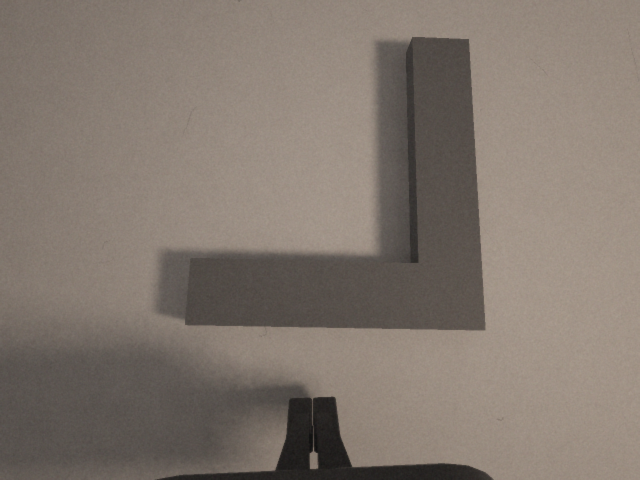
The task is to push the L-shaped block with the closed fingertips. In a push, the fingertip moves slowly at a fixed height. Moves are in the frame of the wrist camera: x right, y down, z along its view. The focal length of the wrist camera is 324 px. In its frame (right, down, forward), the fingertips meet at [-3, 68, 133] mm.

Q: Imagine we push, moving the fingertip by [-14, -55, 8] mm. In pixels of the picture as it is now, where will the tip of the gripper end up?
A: [281, 270]

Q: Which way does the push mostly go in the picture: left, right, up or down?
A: up

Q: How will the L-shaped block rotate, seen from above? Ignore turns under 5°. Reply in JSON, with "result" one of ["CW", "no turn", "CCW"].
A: {"result": "CW"}

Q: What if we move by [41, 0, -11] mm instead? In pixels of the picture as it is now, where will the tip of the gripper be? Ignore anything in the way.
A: [422, 421]

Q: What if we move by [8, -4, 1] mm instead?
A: [331, 396]
